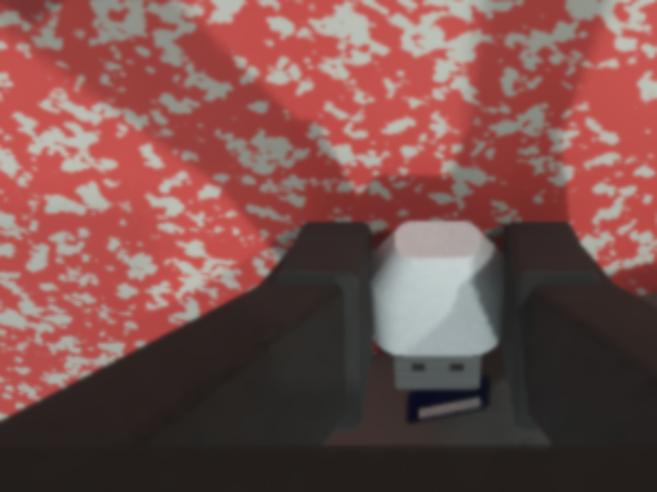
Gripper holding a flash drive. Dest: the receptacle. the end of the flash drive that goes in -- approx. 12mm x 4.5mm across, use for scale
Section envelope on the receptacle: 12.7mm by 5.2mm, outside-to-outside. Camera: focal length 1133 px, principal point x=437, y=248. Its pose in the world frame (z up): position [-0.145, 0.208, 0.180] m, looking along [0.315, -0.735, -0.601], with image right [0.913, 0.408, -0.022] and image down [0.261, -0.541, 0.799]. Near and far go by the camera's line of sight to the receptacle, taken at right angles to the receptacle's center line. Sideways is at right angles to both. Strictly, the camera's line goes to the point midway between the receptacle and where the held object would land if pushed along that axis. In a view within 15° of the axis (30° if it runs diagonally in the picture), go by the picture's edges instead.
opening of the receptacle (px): x=447, y=399
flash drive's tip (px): x=437, y=376
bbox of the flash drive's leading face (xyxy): [395, 362, 479, 389]
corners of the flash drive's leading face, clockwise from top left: x=395, y=362, x=478, y=362, x=479, y=389, x=395, y=389
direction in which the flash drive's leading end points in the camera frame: [0.00, 0.64, 0.77]
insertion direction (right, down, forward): [0.41, 0.55, 0.72]
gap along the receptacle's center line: 5.0 mm
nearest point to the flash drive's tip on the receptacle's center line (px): x=433, y=383
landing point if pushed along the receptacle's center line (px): x=451, y=392
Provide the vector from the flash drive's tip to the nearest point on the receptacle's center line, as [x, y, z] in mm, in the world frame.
[-0.4, -0.5, 1.2]
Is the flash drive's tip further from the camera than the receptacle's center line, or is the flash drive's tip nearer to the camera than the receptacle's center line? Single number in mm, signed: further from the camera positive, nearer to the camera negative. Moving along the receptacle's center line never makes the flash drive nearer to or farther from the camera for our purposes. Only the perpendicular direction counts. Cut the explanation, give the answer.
0.6
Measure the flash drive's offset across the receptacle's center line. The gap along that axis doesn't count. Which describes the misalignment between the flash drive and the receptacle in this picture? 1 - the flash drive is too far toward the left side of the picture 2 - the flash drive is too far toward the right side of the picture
2
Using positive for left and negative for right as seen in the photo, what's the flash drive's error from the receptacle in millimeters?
-1.2 mm
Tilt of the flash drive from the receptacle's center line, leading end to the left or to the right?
left
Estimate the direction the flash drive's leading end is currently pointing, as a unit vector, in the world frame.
[0.41, -0.91, 0.05]
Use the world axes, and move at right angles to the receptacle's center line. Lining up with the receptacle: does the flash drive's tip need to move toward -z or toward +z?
+z
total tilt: 24.3°
